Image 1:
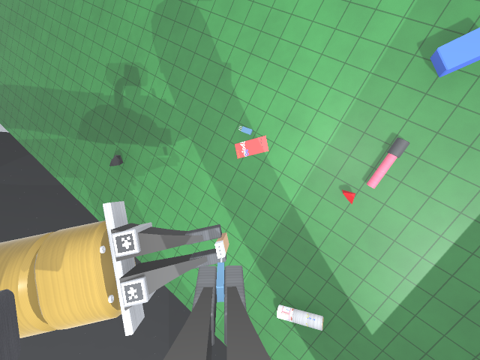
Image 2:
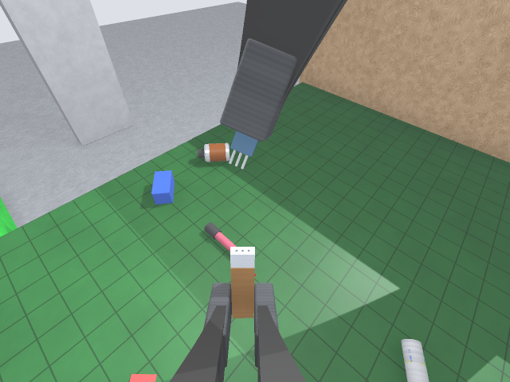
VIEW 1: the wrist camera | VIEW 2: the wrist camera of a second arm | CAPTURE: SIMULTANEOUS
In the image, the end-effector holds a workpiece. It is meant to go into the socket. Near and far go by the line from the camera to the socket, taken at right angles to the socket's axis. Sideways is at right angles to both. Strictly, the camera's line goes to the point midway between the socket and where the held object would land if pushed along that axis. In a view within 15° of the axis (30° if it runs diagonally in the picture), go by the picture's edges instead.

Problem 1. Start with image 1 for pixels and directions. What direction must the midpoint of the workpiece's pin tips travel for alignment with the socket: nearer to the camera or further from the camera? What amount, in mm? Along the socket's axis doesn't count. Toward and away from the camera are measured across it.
further, 5.3 mm

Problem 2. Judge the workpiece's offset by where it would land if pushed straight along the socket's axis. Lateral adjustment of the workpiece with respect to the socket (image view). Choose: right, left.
Left

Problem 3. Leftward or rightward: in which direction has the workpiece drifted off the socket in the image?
Rightward

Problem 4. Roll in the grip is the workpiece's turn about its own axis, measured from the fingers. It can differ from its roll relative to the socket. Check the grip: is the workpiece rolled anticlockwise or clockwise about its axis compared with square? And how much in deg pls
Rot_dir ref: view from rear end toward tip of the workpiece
anticlockwise, 2°

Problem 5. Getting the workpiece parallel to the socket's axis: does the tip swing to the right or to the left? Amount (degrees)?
right, 12°

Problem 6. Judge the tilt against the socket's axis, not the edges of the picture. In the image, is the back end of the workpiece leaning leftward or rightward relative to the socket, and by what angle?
Rightward, 12°

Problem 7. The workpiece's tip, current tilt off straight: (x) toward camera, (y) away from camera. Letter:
x

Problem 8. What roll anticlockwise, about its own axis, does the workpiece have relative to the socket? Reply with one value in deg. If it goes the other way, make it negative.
-11

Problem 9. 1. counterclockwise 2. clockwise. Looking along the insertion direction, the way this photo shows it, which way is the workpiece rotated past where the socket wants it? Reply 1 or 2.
2
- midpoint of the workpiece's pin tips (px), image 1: [221, 261]
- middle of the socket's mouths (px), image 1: [219, 250]
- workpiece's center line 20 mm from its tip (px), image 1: [220, 289]
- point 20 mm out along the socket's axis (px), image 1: [215, 259]
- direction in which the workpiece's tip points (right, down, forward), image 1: [-0.05, -0.31, 0.95]
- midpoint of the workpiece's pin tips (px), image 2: [236, 166]
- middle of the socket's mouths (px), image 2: [242, 250]
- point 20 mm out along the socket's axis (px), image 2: [242, 208]
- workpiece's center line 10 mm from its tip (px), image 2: [245, 142]
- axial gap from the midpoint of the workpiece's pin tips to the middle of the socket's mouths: 35.3 mm
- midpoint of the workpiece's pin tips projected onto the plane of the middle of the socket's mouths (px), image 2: [237, 242]
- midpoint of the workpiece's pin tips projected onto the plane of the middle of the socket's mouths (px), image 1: [227, 245]
